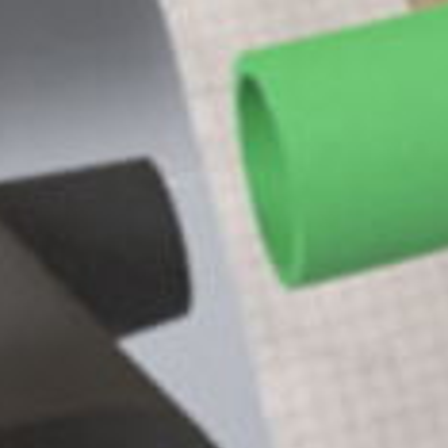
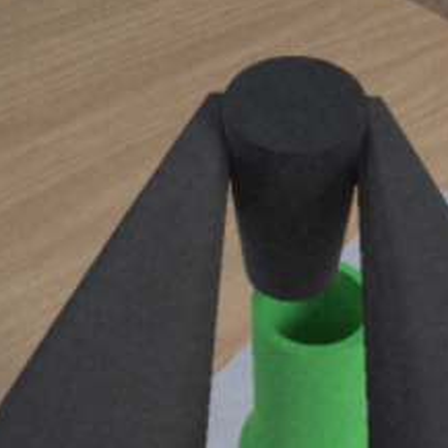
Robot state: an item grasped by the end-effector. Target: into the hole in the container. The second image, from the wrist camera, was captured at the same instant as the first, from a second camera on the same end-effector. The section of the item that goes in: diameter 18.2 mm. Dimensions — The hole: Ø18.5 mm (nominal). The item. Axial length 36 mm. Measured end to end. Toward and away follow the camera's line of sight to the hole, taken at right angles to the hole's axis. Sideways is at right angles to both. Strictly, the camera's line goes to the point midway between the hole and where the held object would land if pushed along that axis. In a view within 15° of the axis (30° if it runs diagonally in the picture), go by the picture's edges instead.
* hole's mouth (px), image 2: [315, 303]
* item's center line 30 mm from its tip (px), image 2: [294, 133]
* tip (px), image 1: [164, 236]
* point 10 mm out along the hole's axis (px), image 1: [158, 195]
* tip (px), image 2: [291, 263]
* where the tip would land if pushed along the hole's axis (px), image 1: [269, 212]
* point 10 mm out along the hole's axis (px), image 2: [317, 264]
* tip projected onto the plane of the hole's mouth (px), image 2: [290, 302]

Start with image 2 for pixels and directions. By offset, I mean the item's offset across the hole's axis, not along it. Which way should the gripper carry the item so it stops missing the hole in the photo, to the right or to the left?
It should carry it to the right.
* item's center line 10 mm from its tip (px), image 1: [58, 264]

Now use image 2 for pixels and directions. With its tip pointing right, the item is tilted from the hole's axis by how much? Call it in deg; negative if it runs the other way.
0

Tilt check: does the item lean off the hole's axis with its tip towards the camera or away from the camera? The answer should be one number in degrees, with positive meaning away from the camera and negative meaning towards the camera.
6

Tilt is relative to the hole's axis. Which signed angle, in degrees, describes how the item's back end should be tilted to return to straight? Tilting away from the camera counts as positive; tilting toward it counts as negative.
+6°
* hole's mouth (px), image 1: [265, 171]

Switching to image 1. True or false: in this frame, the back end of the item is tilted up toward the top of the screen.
False

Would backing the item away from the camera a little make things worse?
Yes

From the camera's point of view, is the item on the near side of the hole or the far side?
The far side.
